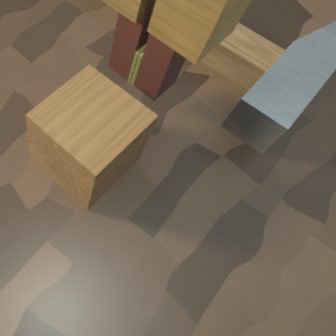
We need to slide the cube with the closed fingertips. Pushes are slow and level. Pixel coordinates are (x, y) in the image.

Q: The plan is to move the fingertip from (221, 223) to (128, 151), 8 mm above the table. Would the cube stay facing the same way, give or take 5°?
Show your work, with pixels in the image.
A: In the image, it goes mostly left.
The center of mass is at (88, 139). Projected to the push's height, it's at (86, 150).
The push's line passes above the center of mass.
Pushing left, above the center of mass, turns it counterclockwise.
Answer: No
